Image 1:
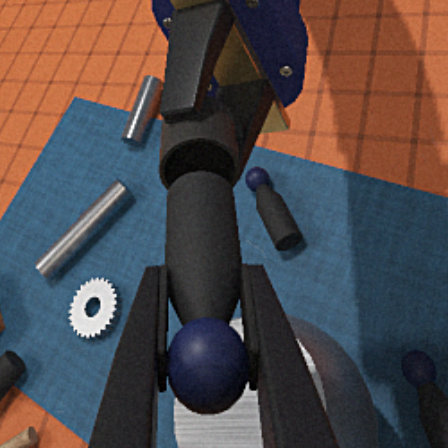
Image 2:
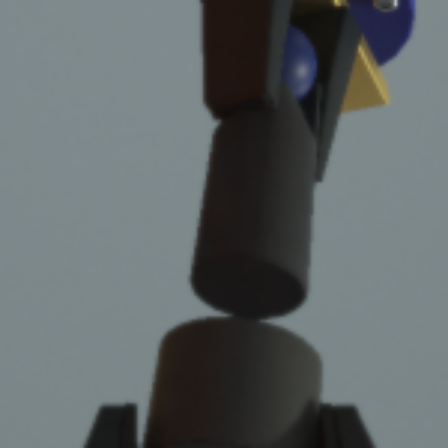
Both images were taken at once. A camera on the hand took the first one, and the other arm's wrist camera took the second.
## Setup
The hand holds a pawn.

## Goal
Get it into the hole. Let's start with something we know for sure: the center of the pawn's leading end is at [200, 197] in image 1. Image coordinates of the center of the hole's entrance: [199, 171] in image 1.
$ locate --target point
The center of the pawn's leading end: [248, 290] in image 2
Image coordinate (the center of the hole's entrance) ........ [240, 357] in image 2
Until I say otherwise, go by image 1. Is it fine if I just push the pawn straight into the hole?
Yes. It's lined up and straight, so slide it straight in.
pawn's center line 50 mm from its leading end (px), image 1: [207, 367]
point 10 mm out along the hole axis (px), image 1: [200, 194]
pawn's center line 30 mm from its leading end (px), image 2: [264, 142]
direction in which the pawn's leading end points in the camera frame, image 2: [-0.13, 0.67, -0.73]
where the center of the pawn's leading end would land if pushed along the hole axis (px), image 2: [240, 357]
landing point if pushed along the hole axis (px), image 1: [199, 171]
